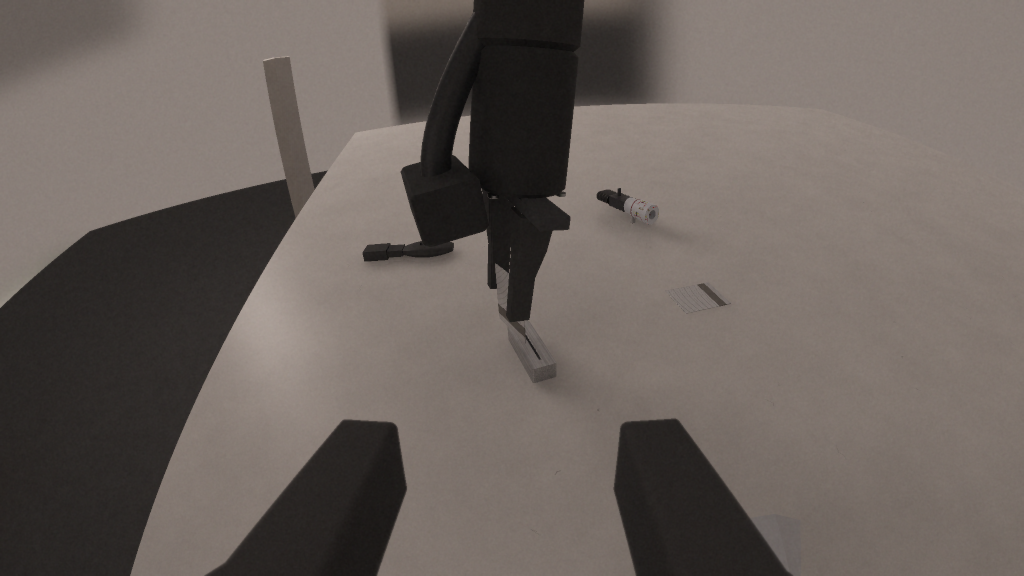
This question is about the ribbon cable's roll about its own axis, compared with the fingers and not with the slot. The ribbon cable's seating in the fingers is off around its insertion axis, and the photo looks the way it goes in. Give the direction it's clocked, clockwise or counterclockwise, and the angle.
counterclockwise, 11°
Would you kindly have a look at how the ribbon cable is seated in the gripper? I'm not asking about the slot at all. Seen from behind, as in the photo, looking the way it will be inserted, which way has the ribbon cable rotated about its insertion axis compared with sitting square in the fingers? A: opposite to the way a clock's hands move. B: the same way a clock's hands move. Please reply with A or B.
A
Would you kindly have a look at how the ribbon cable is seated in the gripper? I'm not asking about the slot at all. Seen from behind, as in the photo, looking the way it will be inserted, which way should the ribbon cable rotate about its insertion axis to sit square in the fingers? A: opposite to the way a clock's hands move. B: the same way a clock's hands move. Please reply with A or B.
B
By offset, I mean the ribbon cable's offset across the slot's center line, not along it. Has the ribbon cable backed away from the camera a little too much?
Yes
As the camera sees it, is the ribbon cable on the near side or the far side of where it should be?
the far side
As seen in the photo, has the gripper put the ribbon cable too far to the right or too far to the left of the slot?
It has put it too far to the left.
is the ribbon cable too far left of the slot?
yes
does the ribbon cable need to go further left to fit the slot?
no
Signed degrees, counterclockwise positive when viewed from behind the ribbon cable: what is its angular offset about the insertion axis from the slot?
+11
